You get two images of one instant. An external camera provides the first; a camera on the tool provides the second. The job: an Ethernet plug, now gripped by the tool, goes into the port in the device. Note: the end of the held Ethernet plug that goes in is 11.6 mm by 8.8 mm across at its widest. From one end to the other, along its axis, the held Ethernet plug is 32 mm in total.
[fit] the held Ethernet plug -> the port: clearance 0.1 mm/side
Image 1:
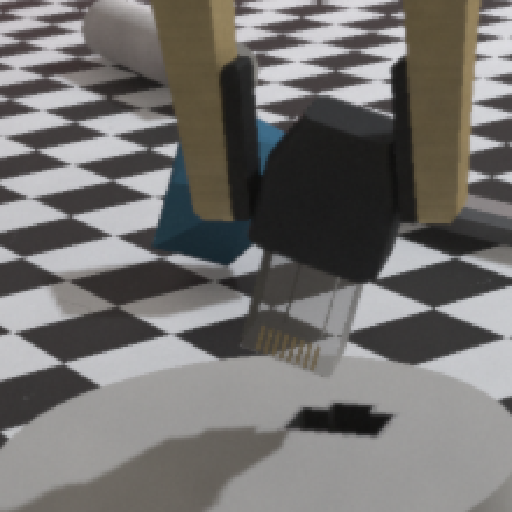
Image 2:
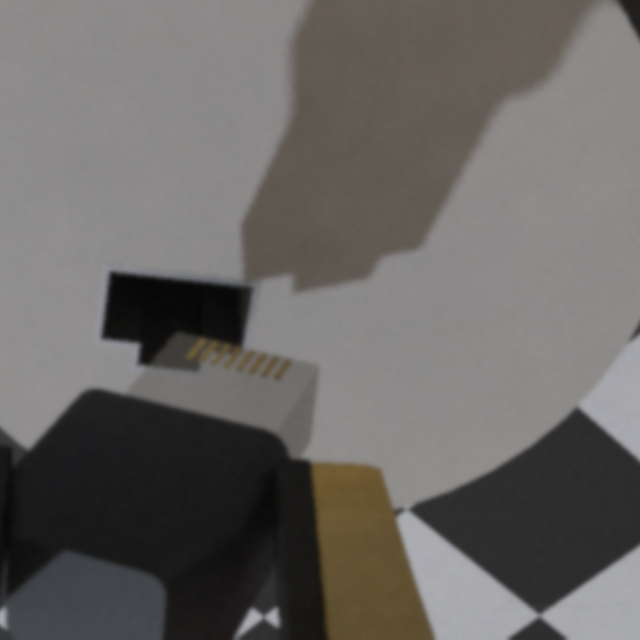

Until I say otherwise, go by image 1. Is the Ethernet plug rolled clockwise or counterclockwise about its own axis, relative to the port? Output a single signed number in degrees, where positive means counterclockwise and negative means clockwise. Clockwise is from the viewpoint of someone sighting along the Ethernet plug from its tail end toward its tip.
4.7

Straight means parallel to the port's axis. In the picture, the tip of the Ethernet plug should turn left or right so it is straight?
right

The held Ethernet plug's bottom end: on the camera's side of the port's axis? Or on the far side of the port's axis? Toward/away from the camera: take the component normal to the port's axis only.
Far side

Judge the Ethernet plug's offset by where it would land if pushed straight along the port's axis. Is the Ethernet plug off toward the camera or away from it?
away

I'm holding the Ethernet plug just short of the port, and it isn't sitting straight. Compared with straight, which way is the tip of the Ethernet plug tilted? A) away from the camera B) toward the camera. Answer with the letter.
A

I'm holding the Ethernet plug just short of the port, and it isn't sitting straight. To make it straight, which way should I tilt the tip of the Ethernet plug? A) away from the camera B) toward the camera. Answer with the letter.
B
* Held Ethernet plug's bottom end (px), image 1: (291, 350)
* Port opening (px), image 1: (339, 421)
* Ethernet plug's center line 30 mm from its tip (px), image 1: (350, 135)
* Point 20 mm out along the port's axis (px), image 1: (328, 263)
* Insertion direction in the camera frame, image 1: [0.07, 0.97, 0.22]
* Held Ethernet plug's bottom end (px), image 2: (244, 384)
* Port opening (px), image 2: (176, 313)
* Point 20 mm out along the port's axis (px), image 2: (173, 469)
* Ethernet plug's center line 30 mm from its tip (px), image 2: (96, 590)
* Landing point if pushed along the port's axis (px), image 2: (242, 321)
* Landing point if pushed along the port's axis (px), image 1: (296, 418)
